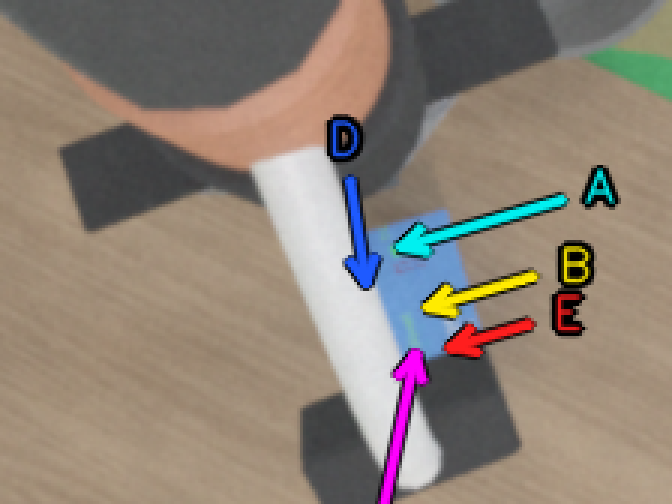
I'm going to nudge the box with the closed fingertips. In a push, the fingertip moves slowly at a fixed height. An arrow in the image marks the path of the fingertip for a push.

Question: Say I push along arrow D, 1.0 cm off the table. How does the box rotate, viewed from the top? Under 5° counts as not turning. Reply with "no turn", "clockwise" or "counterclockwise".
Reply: counterclockwise
